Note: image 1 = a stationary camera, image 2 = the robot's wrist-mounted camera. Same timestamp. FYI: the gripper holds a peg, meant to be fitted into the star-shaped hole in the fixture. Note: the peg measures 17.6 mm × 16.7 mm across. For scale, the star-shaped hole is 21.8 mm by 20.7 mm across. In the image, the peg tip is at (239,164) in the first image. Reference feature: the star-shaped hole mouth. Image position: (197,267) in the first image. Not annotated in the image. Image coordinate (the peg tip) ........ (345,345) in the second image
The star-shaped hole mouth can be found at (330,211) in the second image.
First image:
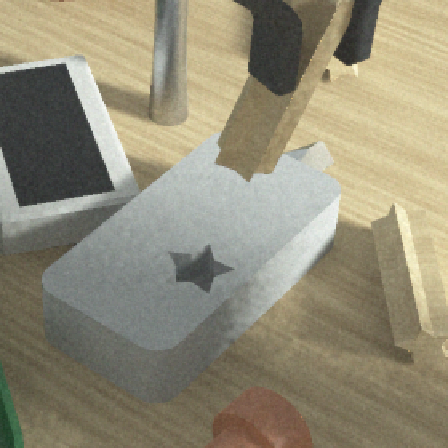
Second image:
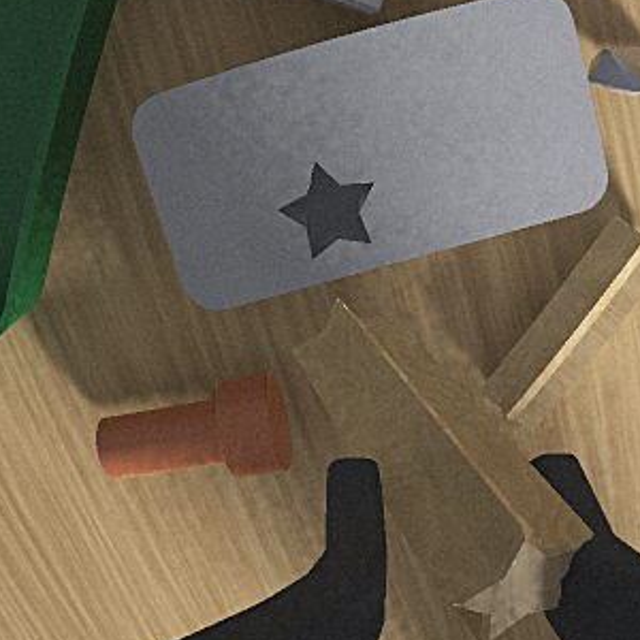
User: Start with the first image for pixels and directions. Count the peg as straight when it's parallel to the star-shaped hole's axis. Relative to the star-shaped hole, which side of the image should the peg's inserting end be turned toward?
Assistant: Right

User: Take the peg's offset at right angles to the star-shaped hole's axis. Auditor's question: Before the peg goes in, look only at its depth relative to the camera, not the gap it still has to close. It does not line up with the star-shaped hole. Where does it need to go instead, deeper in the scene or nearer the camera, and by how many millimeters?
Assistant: Deeper in the scene, 7 mm

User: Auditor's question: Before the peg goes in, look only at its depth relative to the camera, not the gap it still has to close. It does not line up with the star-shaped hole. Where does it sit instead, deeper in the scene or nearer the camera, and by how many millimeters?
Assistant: Nearer the camera, 7 mm

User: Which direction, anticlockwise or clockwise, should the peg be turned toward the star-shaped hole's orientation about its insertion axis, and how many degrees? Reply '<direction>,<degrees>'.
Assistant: anticlockwise,5

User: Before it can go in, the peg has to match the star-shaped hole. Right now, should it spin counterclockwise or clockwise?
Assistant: counterclockwise

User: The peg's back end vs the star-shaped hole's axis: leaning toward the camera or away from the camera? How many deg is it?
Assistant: 8° away
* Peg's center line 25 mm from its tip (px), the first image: (276,89)
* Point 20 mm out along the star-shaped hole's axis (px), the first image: (199,218)
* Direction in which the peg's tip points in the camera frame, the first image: [-0.32, 0.73, 0.60]
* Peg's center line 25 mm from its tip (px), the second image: (407,429)
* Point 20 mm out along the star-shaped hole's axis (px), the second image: (327,233)
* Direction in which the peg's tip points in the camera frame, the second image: [-0.33, -0.38, 0.87]
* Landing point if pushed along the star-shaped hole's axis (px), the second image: (346,265)
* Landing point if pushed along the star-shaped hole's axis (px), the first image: (231,285)

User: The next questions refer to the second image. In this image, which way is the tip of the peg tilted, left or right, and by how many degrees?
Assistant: Left, 20 degrees

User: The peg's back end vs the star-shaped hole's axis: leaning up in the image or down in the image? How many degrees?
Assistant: 7° down

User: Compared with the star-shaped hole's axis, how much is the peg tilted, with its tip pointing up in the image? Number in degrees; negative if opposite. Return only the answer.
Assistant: 7
